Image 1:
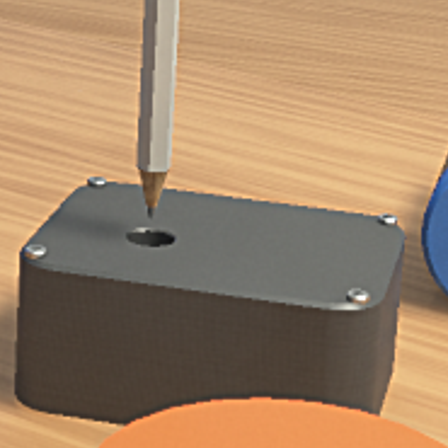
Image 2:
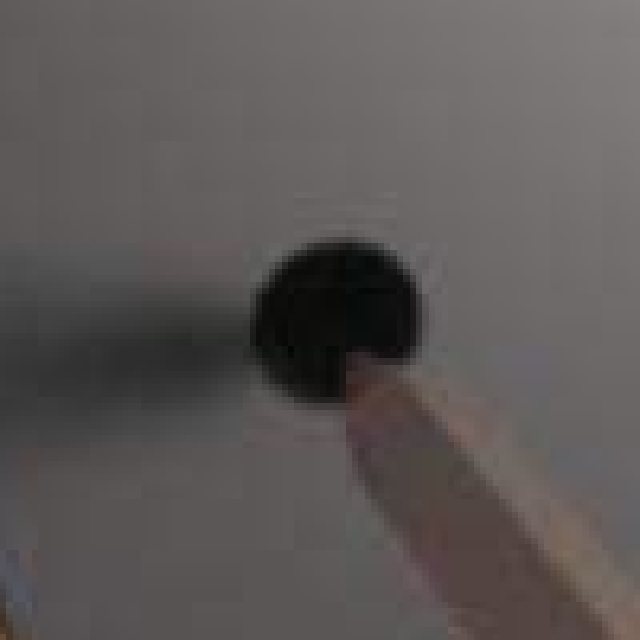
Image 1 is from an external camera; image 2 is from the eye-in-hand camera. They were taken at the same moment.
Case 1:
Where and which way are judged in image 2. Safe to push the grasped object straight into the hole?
Yes. It's lined up and straight, so guide it straight in.
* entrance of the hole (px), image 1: [151, 237]
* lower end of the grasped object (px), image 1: [150, 218]
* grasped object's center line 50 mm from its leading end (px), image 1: [160, 23]
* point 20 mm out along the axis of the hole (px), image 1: [155, 161]
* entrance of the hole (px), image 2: [335, 326]
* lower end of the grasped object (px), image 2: [353, 359]
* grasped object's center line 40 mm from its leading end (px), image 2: [530, 588]
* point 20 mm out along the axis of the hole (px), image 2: [411, 420]
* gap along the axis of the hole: 5.3 mm
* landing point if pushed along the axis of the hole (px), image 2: [335, 335]
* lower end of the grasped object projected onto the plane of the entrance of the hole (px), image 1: [149, 238]
